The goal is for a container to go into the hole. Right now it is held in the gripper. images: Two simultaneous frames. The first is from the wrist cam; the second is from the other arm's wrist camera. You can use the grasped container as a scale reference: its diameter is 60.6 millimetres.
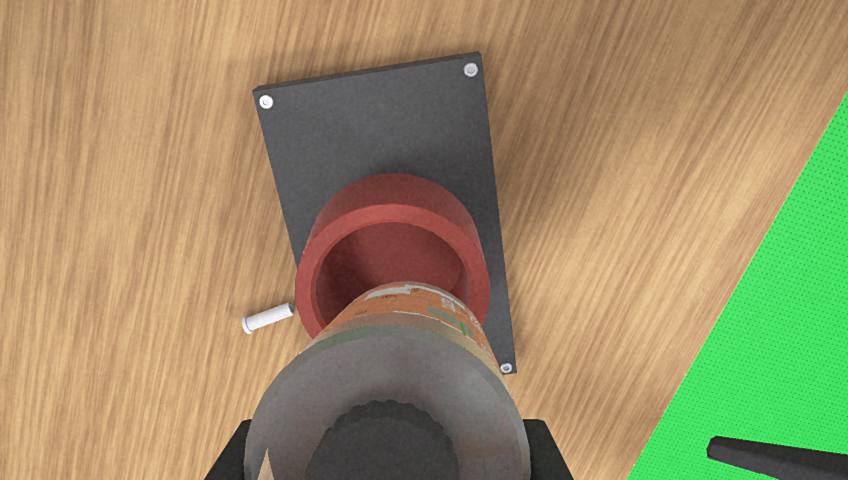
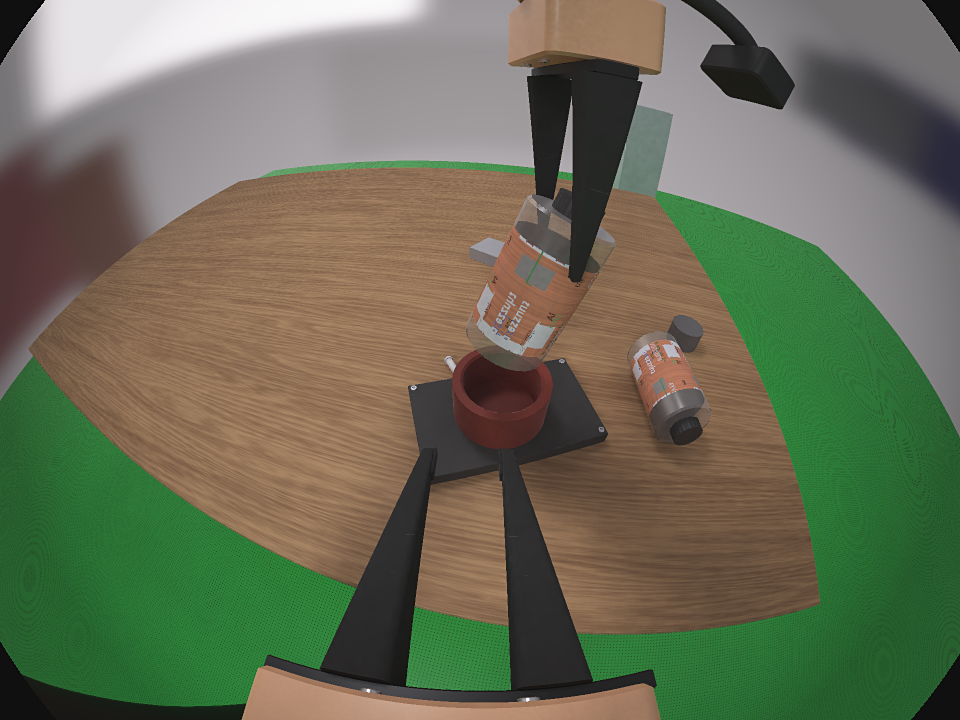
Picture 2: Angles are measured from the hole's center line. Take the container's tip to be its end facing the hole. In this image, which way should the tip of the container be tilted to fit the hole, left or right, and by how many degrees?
Right, 20.1 degrees

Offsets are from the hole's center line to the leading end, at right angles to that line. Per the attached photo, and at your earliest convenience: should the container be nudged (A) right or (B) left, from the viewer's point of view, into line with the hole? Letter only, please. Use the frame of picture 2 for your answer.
A

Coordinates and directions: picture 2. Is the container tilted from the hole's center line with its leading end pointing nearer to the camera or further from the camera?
Nearer

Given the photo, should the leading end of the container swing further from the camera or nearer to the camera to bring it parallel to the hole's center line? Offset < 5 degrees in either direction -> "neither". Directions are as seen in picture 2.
Further

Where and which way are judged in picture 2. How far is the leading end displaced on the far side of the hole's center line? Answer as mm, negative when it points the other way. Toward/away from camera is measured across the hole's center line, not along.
-7

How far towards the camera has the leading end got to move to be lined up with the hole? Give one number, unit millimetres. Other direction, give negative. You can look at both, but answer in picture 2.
-7

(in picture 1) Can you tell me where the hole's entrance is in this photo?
x=392, y=295

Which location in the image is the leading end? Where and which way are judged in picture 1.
x=407, y=362

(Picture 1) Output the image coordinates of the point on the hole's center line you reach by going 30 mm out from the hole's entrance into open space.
x=390, y=331

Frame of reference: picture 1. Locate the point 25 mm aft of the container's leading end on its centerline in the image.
x=404, y=379

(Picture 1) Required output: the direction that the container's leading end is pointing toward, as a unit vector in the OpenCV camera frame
[0.02, -0.03, 1.00]

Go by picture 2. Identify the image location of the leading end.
x=503, y=342

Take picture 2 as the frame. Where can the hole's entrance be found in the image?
x=502, y=379

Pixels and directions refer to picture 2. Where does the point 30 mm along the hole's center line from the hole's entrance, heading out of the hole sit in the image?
x=505, y=352

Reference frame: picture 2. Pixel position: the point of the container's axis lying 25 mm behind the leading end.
x=519, y=316

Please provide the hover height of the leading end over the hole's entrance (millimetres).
46

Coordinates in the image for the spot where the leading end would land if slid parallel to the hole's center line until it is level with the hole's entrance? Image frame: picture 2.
x=499, y=385

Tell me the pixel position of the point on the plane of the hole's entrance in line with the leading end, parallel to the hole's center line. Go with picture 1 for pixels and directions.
x=407, y=302

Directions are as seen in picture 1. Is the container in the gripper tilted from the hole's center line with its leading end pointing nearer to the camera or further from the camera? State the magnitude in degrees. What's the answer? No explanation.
21.1 degrees further
